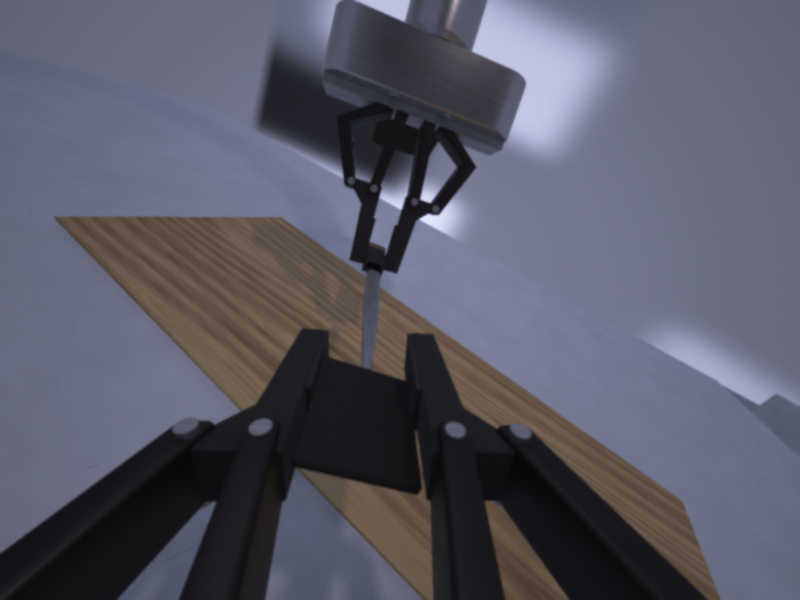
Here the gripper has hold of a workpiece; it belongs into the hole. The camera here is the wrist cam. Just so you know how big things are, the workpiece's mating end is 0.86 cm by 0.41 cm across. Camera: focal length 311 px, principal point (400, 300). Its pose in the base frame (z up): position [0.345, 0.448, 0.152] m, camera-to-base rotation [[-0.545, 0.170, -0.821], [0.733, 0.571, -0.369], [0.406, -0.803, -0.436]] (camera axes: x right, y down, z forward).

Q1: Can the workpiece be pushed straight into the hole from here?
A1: Yes. It's lined up and straight, so guide it straight in.
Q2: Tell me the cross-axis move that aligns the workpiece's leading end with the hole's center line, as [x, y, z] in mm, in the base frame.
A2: [0.2, -0.4, 0.6]
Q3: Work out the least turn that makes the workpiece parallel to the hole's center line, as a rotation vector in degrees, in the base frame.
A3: [0, 0, 0]
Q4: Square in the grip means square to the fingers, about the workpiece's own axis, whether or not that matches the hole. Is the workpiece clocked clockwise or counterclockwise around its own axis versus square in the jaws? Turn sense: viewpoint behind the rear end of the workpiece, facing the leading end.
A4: Clockwise
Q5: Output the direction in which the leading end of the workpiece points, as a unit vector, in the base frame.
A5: [-0.79, -0.60, -0.11]
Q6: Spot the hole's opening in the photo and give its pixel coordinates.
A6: (373, 267)
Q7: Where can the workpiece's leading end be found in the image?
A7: (373, 272)
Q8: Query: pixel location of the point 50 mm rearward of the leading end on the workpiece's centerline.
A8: (371, 302)
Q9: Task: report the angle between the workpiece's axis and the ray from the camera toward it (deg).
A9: 18.1°
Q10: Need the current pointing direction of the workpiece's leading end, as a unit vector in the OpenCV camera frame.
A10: [-0.06, -0.39, 0.92]
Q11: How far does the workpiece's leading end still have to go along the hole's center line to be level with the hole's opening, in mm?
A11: 7.5 mm
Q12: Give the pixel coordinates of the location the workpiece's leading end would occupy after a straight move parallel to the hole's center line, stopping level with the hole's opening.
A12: (373, 268)
